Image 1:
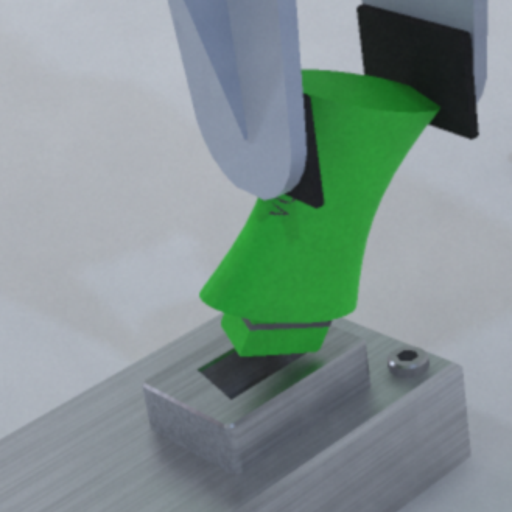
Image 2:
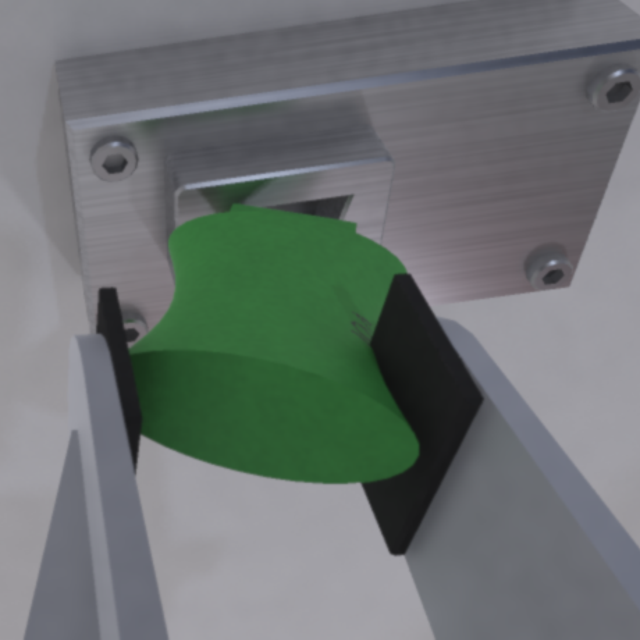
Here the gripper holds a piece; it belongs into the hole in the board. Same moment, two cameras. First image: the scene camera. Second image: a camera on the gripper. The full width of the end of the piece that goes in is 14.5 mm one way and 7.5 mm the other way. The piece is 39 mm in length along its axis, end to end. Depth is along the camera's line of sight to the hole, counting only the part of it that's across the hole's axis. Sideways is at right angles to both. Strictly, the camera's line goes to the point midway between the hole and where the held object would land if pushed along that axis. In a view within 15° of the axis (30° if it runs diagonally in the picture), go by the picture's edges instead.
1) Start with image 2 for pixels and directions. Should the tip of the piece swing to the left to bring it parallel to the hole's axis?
Yes
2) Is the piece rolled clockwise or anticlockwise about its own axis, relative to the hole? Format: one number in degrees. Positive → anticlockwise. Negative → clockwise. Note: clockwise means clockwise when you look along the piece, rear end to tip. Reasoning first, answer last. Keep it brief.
Across its tip, its midline runs from (233, 230) to (346, 249)
Matched to the hole, that would run from (232, 236) to (347, 242)
So it's rolled about 7° clockwise
=> -7
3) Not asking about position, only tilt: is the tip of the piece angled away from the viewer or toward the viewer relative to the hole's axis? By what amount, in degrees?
Away, 24 degrees
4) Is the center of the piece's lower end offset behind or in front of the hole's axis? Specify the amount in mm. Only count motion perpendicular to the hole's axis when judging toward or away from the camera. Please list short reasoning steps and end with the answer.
Image 2: tip at (289, 239), hole at (281, 234)
Image 1: tip at (264, 339), hole at (253, 360)
Let g be the gap along the axis, d the offset away from image 2's camera, and s the offset to the right in image 2
s ≈ 0.6 mm
In image 2 it looks 0.9 mm out along the axis: 0.68 g + 0.73 d = 0.9
In image 1 it looks 1.9 mm across the axis (right is positive): -0.85 d - 0.52 s = 1.9
Solving: g = 4.1 mm, d = -2.6 mm
=> In front, 2.6 mm
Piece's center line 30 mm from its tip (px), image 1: (341, 148)
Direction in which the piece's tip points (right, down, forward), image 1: [-0.33, 0.88, 0.34]
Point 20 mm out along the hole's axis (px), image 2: (331, 348)
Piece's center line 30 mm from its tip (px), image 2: (260, 365)
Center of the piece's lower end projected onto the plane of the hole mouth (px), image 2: (279, 219)
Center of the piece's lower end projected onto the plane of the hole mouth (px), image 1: (268, 364)
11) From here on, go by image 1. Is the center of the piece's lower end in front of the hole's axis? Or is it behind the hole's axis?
In front
